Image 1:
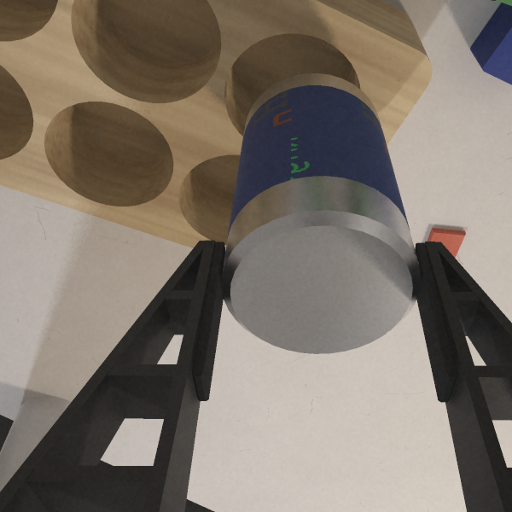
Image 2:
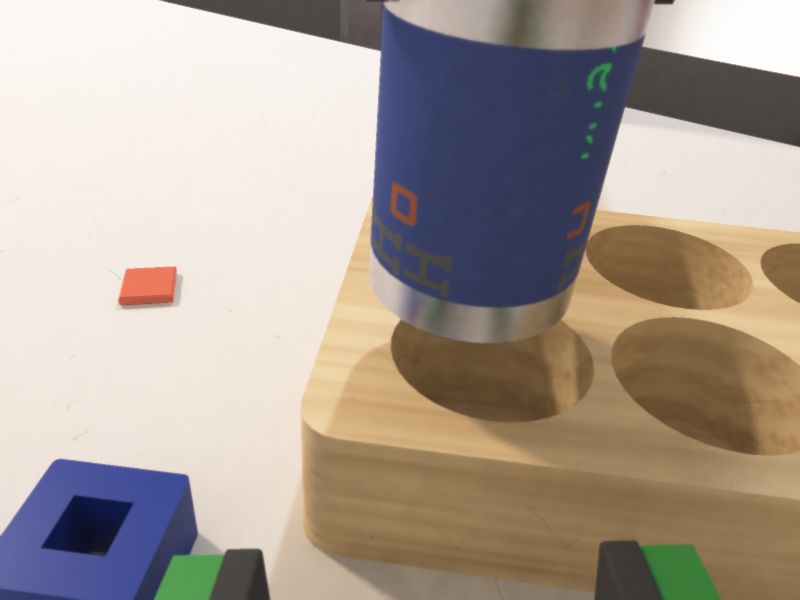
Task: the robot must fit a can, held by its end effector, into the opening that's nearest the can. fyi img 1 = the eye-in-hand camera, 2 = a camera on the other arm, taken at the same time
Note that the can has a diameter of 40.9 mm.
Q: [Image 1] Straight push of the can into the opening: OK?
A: Not yet. Swing the can's rear end 2° away from the camera, pivoting on its leading end. Move the can 6 mm left and 3 mm toward the camera. Then guide it straight in.
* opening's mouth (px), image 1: [292, 99]
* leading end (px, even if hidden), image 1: [312, 134]
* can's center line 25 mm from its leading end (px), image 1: [315, 180]
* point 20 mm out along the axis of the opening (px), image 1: [292, 132]
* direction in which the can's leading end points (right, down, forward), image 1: [-0.01, -0.59, 0.81]
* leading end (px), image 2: [468, 285]
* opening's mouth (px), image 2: [491, 350]
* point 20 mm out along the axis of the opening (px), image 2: [505, 271]
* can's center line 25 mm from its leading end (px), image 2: [486, 174]
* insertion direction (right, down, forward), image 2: [-0.07, 0.82, 0.56]
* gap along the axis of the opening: 15 mm
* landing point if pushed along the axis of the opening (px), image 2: [459, 344]
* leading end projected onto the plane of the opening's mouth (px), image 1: [311, 109]
